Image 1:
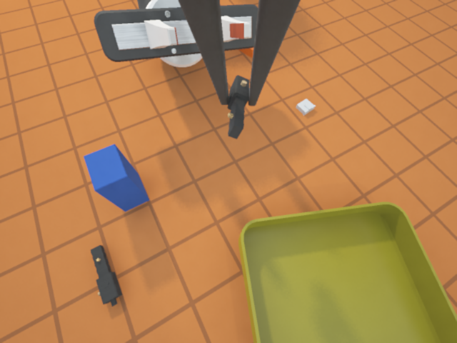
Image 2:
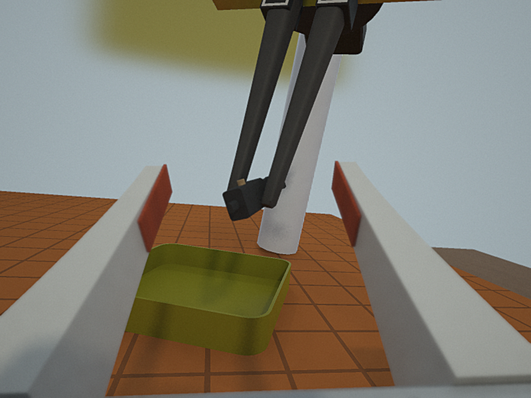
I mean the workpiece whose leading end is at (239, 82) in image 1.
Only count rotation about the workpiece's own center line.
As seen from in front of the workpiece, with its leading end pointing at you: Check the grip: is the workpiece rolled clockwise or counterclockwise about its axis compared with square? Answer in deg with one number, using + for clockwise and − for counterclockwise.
-23
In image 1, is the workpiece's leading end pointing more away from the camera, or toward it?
away
